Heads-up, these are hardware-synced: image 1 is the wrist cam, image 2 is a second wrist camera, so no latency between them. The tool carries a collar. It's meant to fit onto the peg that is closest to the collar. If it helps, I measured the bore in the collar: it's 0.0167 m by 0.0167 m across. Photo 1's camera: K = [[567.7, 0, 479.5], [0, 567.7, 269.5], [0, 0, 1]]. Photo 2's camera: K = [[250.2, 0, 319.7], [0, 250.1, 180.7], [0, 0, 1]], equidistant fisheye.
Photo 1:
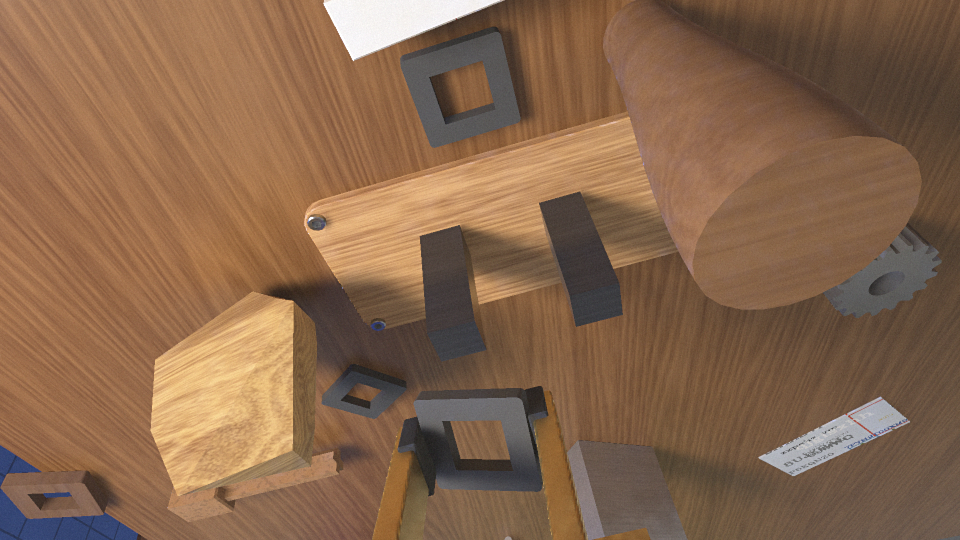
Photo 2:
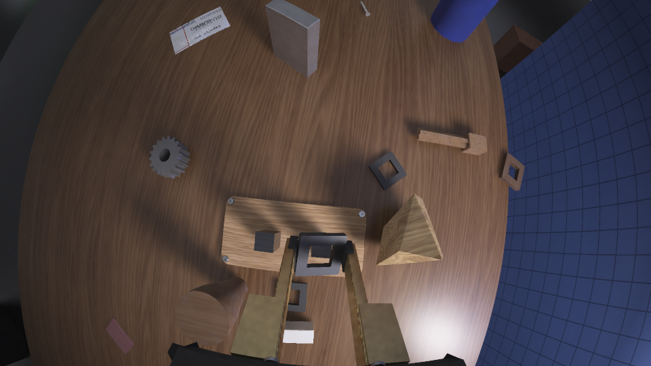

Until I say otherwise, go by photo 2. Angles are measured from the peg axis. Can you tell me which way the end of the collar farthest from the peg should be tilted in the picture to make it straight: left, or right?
Left
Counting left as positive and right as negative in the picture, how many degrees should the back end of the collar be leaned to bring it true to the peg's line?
14°
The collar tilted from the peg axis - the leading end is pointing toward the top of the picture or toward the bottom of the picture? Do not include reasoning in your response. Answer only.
up
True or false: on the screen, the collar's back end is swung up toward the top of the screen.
False
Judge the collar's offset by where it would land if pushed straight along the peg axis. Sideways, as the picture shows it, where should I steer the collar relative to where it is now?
Further right
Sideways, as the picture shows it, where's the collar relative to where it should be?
Too far left
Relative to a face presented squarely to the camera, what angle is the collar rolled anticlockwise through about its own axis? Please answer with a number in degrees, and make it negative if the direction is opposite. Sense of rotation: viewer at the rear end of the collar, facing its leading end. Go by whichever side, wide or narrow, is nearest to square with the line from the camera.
-32
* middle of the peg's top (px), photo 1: (457, 342)
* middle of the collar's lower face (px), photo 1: (482, 435)
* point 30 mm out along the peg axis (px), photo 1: (467, 424)
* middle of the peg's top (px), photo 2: (321, 248)
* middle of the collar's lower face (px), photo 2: (319, 252)
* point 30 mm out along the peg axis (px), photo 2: (324, 252)
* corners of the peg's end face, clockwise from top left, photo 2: (312, 237), (332, 239), (330, 258), (311, 256)
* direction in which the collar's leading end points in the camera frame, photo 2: [-0.28, -0.29, 0.91]
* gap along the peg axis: 34.5 mm
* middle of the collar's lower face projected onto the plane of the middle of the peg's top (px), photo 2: (317, 247)
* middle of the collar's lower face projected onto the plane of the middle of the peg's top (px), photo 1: (468, 339)
